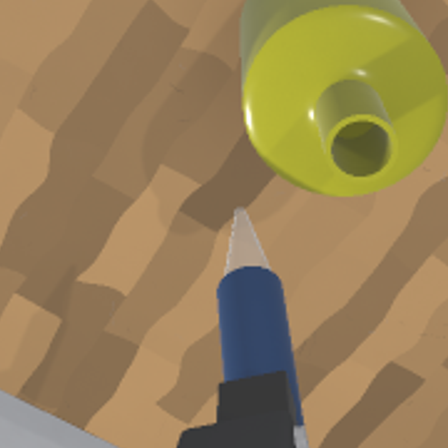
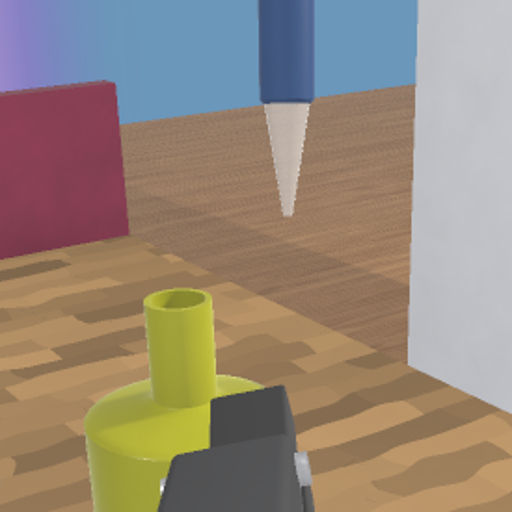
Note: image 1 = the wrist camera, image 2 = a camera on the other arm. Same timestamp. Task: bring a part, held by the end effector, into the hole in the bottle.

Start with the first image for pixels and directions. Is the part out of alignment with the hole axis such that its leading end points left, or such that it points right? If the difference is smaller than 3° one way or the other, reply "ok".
ok
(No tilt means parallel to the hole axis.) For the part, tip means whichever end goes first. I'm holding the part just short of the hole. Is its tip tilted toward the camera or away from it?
Toward the camera.
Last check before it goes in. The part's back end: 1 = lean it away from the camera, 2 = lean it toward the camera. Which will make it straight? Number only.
2
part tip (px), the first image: (240, 211)
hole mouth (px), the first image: (361, 149)
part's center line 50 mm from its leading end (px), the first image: (257, 355)
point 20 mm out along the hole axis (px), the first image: (371, 179)
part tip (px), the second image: (287, 216)
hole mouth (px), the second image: (177, 299)
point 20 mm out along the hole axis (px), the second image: (172, 230)
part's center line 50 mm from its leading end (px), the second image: (286, 18)
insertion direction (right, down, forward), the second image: [0.03, 0.89, 0.45]
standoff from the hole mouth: 24.9 mm
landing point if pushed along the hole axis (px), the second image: (289, 303)
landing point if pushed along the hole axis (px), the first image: (239, 171)
